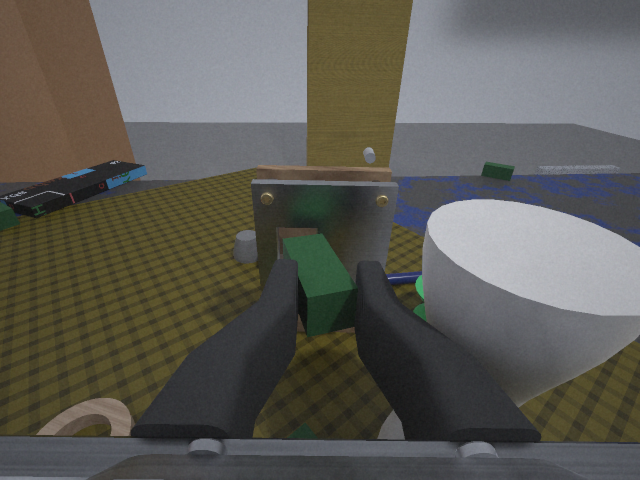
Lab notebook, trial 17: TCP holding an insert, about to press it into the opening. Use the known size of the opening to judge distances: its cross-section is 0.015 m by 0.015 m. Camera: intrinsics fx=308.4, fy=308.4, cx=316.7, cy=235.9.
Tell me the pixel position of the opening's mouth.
[297, 245]

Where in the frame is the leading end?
[302, 253]

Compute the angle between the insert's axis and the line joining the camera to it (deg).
35 deg

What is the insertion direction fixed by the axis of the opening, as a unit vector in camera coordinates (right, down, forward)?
[0.00, -0.52, 0.86]

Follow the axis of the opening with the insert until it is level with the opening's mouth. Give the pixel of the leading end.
[303, 241]

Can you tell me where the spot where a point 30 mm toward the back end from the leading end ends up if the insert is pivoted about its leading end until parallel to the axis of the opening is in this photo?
[298, 311]

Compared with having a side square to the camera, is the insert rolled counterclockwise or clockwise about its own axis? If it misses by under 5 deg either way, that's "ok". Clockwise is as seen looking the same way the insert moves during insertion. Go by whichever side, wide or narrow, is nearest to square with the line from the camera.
clockwise

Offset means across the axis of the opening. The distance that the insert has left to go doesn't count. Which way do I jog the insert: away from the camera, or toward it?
away

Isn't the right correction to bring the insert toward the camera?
No

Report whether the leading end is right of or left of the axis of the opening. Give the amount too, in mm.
right, 2 mm

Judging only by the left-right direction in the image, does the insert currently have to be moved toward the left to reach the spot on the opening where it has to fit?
Yes

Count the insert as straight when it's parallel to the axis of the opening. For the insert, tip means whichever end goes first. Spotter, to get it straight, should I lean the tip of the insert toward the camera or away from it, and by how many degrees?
Toward the camera, 3°

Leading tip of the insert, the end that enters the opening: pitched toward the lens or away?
Away

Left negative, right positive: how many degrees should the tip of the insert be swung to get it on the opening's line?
17°

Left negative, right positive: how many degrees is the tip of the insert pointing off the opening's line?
-17°
